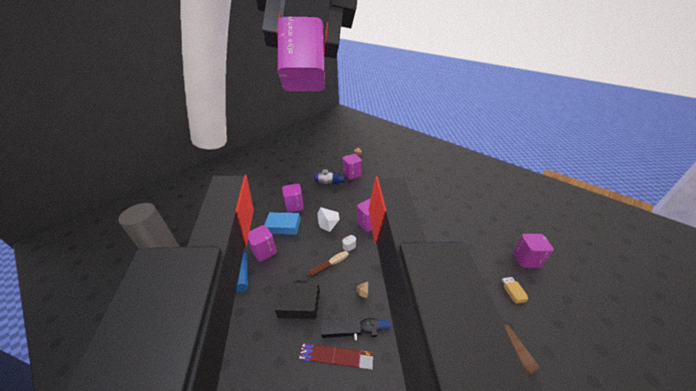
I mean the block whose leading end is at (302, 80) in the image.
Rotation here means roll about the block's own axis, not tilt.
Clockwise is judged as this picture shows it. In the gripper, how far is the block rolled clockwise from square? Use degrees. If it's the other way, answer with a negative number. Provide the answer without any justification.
-6
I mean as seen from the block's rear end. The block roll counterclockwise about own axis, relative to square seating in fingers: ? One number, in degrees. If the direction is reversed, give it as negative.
-6
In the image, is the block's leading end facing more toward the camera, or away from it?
Toward
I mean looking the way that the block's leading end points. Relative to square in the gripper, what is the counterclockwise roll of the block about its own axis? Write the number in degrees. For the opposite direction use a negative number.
-6
